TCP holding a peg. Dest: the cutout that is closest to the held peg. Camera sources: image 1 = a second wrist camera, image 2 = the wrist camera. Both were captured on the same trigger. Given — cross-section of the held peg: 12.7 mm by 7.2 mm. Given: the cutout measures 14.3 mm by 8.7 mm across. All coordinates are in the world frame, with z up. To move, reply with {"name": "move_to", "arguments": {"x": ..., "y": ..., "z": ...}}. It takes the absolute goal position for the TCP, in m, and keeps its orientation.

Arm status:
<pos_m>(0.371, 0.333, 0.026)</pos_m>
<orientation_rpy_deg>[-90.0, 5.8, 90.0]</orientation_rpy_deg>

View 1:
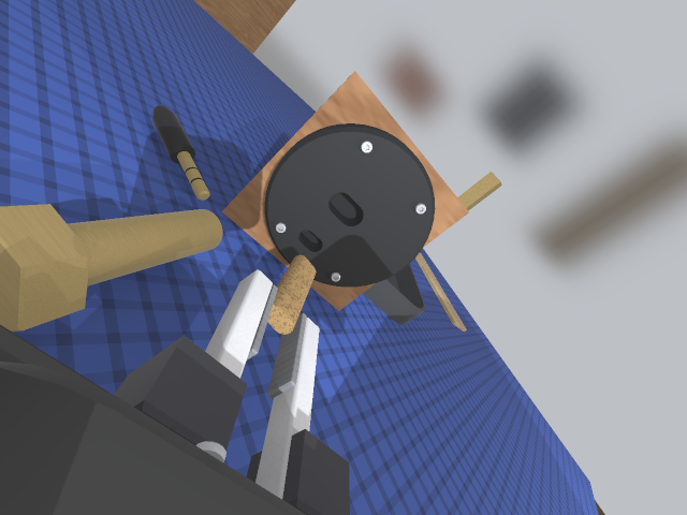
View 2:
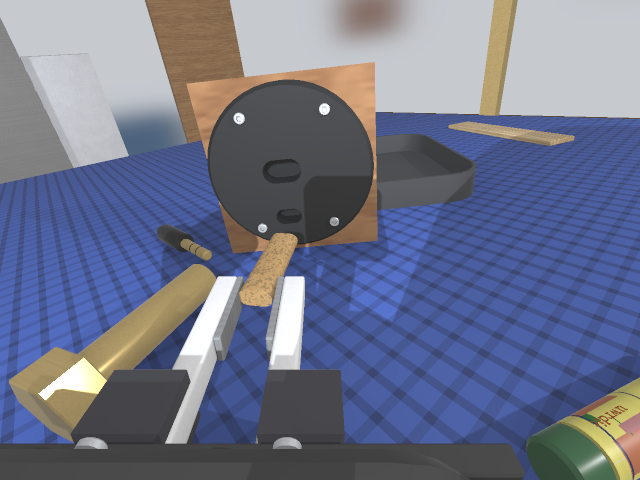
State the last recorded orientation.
[-90.0, 5.8, 90.0]
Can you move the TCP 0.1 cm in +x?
{"name": "move_to", "arguments": {"x": 0.372, "y": 0.333, "z": 0.026}}
